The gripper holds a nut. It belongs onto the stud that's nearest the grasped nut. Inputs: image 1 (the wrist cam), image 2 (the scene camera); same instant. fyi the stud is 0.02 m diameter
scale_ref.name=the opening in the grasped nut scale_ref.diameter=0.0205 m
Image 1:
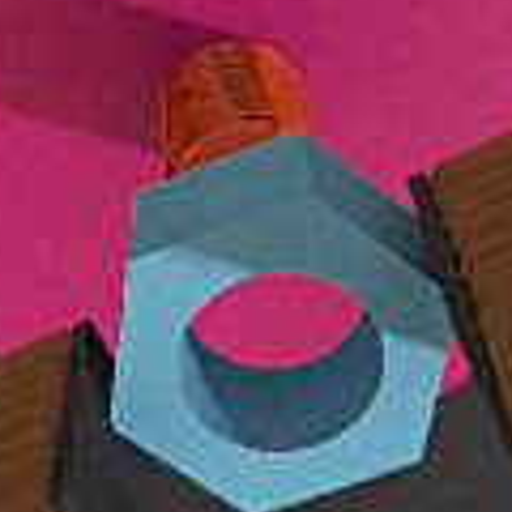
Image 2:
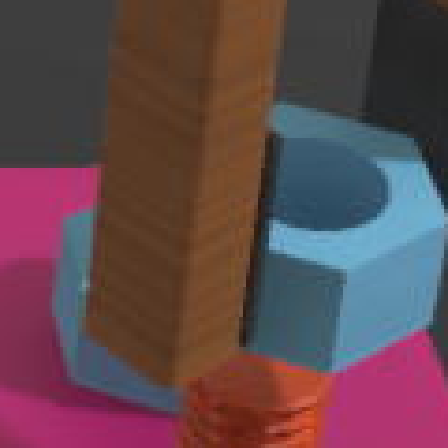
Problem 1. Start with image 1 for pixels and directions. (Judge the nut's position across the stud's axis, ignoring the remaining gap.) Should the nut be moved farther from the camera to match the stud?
No
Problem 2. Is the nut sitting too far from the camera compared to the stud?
Yes
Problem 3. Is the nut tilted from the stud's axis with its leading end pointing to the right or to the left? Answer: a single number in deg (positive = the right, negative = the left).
2
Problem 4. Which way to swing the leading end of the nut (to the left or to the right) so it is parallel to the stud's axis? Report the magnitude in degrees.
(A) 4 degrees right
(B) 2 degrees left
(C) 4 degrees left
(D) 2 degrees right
B
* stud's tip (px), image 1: [249, 203]
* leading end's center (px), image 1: [273, 286]
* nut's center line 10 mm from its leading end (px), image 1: [277, 330]
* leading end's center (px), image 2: [297, 287]
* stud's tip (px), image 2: [260, 362]
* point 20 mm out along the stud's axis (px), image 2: [281, 243]
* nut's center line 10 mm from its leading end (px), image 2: [306, 226]
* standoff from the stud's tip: 15 mm
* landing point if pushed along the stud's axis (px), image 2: [281, 376]
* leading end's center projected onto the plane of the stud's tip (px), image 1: [263, 229]
